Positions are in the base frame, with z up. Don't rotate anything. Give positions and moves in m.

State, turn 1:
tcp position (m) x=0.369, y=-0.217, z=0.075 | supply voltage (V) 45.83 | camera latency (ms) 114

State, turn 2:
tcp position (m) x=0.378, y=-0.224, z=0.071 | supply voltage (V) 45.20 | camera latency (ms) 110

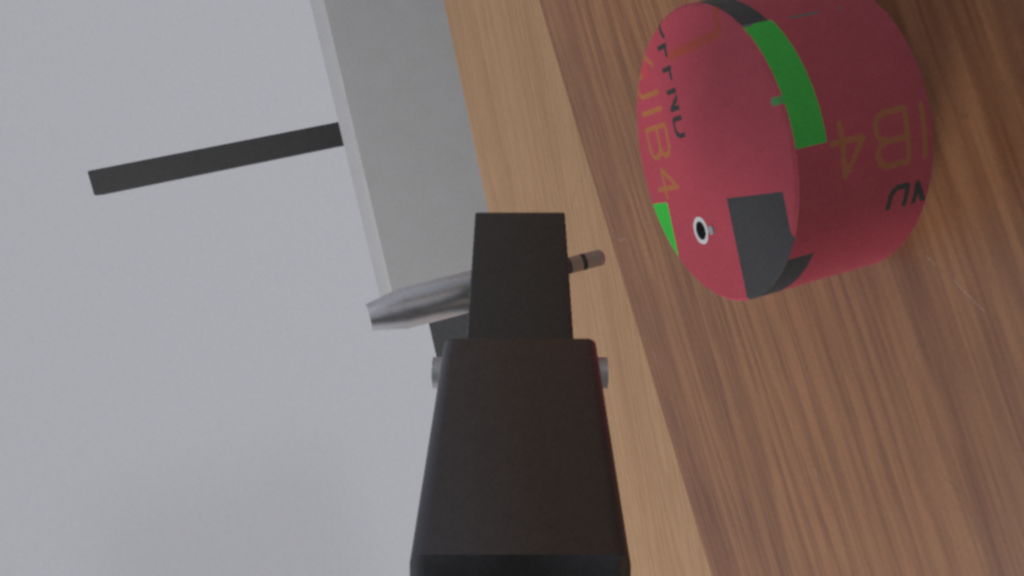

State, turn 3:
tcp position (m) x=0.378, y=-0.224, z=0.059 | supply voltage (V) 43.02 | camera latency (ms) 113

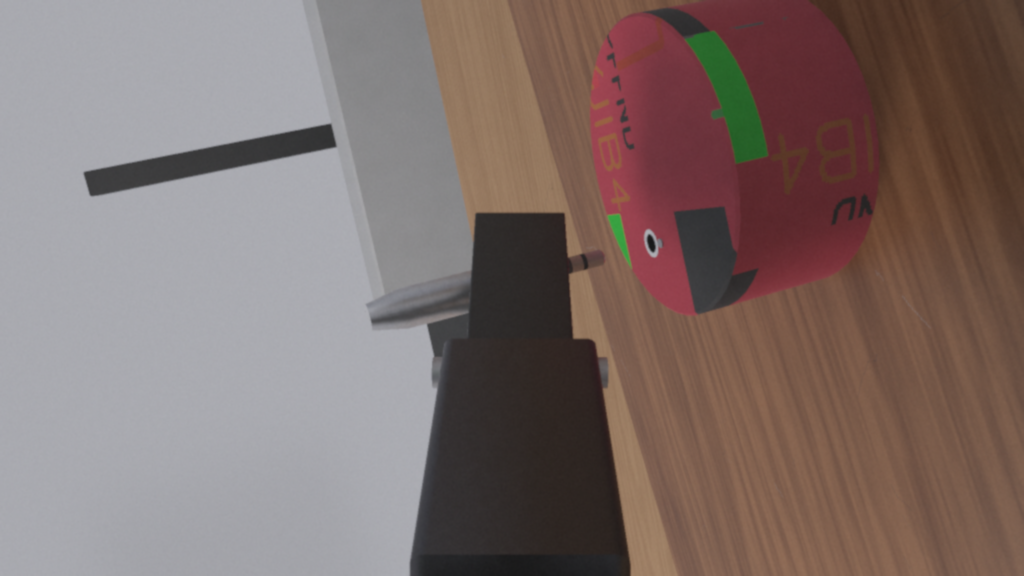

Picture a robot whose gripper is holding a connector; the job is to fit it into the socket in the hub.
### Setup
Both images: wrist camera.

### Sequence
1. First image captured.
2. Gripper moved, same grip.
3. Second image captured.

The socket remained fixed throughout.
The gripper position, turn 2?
x=0.378, y=-0.224, z=0.071
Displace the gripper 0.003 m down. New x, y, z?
x=0.378, y=-0.224, z=0.056
